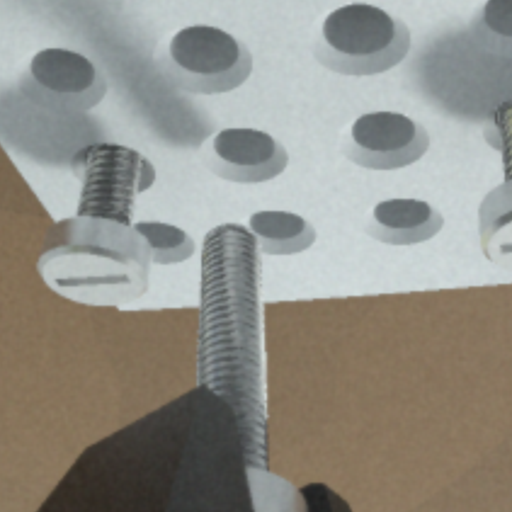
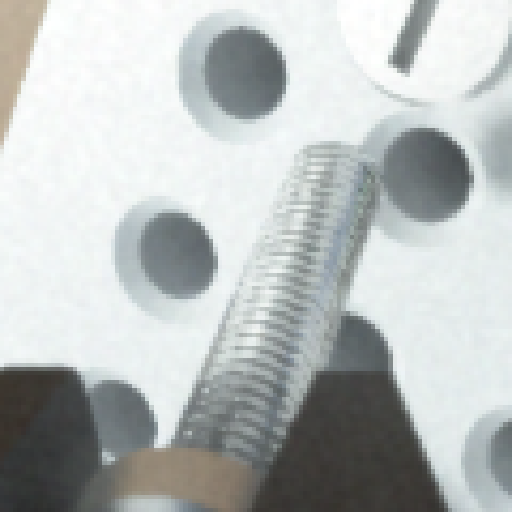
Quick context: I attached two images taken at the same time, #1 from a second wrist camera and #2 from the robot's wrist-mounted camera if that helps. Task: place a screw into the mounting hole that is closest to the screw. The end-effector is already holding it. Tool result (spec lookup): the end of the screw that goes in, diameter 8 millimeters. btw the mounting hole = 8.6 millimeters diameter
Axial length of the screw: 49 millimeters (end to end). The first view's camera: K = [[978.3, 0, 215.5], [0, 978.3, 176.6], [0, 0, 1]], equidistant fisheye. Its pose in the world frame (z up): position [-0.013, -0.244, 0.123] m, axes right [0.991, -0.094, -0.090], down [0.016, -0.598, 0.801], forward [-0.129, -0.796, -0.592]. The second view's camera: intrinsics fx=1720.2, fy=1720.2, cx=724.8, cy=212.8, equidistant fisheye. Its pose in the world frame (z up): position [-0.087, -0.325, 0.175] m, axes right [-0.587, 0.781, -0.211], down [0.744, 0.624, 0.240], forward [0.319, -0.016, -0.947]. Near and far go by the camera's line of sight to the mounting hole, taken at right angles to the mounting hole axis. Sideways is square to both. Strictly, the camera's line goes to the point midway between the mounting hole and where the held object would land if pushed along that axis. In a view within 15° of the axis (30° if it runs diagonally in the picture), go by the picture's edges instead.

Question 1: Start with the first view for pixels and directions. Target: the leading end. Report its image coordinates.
(231, 245)
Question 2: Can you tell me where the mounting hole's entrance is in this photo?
(243, 156)
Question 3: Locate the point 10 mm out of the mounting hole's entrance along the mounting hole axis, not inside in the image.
(237, 216)
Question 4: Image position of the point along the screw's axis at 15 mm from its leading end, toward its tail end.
(231, 321)
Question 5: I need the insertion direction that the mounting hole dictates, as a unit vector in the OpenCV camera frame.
[0.09, -0.80, 0.59]
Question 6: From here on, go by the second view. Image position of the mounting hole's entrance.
(418, 180)
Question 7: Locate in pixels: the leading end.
(335, 181)
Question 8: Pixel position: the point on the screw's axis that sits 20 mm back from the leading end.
(281, 322)
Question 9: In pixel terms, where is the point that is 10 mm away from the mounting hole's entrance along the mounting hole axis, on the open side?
(372, 207)
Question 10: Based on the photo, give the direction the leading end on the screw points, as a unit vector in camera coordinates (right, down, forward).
[0.00, -0.51, 0.86]
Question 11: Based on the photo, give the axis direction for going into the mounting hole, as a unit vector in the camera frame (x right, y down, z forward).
[0.21, -0.24, 0.95]
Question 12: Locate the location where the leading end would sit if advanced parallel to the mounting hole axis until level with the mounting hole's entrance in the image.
(396, 149)
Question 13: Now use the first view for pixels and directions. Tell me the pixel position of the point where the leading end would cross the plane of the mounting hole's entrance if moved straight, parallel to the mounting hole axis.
(238, 170)
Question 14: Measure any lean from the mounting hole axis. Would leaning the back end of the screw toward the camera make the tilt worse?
Yes
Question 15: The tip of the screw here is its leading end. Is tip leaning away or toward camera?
away
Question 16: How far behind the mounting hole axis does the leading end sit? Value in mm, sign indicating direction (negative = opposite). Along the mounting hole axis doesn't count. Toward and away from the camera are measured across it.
3
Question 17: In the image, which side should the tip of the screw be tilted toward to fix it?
Right
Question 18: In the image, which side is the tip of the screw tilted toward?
Left
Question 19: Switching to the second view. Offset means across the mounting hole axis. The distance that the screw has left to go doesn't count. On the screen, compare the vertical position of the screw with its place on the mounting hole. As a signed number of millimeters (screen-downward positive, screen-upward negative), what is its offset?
-3 mm
